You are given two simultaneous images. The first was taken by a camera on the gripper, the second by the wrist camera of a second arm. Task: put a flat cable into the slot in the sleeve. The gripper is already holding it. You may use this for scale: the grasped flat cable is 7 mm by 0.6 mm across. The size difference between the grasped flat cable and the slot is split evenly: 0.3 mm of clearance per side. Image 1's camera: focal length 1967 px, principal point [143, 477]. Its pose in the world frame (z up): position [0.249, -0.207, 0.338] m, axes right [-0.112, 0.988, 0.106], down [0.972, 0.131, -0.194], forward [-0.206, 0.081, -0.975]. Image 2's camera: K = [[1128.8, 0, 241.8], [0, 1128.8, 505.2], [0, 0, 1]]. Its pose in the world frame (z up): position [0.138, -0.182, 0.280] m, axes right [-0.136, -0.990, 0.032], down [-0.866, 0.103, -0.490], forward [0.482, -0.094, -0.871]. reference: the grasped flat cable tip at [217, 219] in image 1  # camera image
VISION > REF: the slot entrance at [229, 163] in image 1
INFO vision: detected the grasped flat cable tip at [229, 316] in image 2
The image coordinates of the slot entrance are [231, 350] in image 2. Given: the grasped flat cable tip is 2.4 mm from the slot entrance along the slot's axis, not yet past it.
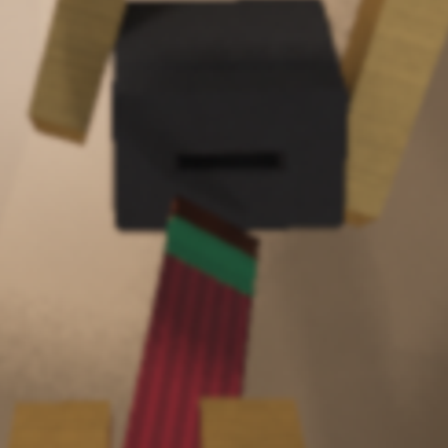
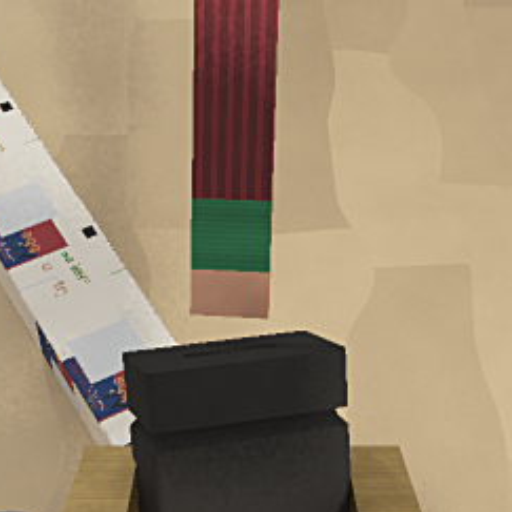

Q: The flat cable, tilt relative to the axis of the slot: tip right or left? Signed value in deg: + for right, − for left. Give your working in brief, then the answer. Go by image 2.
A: Tip at [229, 316]
20 mm back along its center line: [234, 75]
If it were straight, that would be at [211, 75]
The difference has a component of 22.7 px right
At about 12.01 px/mm, that's 22.7 / 12.01 = 1.9 mm
Its back end leans asin(1.9 / 20) = 5° that way, so its tip points left
=> -5

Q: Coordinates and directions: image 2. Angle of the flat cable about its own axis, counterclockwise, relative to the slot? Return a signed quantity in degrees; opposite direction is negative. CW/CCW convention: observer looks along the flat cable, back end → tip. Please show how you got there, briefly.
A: Across its tip, its midline runs from [190, 314] to [268, 318]
Matched to the slot, that would run from [190, 317] to [267, 315]
So it's rolled about 29° clockwise
=> -29

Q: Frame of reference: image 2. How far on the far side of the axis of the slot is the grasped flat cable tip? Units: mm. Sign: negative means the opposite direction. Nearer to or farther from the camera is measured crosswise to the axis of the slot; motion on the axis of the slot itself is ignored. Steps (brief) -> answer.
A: Image 2: tip at [229, 316], slot at [231, 350]
Image 1: tip at [217, 219], slot at [229, 163]
Let g be the gap along the axis, d the offset away from image 2's camera, and s the offset to the right in image 2
s ≈ 0.1 mm
In image 2 it looks 3.0 mm out along the axis: 0.98 g + 0.18 d = 3.0
In image 1 it looks 4.0 mm out along the axis: 0.38 g + 0.86 d - 0.34 s = 4.0
Solving: g = 2.4 mm, d = 3.6 mm
=> 3.6

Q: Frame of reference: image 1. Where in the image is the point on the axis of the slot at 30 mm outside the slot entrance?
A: [249, 350]

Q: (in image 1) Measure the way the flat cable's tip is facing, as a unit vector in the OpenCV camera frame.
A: [0.09, -0.51, 0.86]

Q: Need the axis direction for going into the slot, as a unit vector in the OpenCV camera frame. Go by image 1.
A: [0.00, -0.52, 0.86]

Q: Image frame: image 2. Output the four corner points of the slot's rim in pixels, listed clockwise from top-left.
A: [186, 354], [271, 344], [275, 346], [189, 356]

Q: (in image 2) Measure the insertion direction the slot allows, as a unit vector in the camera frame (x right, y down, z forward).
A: [0.07, 0.95, 0.31]

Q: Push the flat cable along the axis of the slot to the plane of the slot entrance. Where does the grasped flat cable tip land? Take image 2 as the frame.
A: [231, 343]

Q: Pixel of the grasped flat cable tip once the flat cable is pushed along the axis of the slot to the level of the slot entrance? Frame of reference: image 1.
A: [215, 206]

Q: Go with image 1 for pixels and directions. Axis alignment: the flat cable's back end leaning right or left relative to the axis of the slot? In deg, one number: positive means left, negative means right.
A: 5

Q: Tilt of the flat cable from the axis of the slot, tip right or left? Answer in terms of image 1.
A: Right
